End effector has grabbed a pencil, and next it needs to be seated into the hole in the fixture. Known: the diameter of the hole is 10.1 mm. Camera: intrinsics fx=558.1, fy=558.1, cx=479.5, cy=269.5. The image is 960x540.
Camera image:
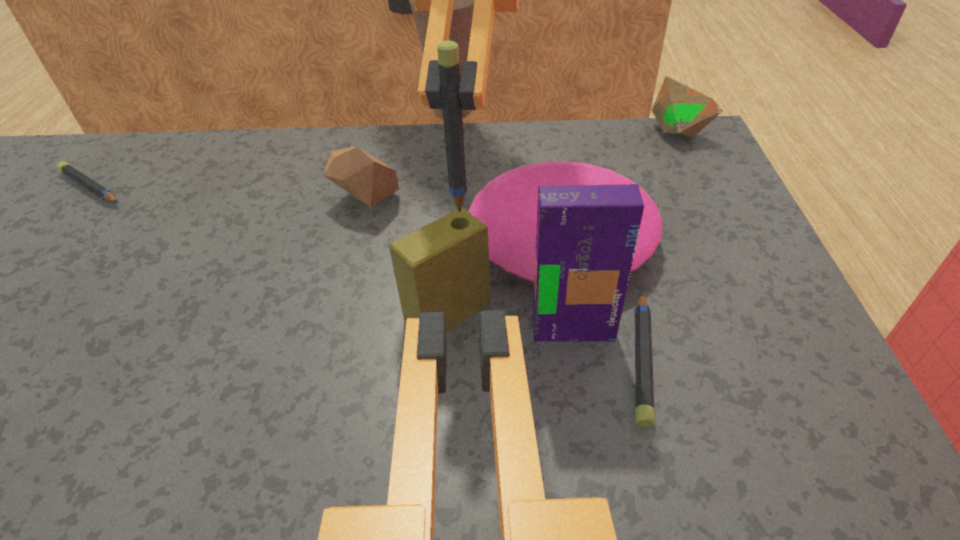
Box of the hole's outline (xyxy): [450, 217, 469, 229]
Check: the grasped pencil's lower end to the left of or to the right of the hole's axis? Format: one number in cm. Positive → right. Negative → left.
0.04
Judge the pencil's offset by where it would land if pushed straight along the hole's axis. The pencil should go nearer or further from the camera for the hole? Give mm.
Nearer, 2.6 mm.
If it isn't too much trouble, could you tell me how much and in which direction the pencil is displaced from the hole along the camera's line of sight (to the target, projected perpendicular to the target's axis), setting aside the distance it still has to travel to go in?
2.6 mm away from the camera
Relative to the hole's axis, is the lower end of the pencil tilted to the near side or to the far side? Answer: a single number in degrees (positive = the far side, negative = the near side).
-2
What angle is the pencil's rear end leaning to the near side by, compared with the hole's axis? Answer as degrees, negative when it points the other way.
-2
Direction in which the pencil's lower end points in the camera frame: [0.04, 0.74, 0.67]
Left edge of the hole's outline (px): [450, 224]
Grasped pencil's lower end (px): [459, 212]
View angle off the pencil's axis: 54 degrees
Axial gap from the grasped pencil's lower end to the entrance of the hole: 0.55 cm
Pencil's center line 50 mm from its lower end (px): [453, 125]
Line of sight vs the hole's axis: 51 degrees
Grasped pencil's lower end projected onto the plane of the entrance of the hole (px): [460, 220]
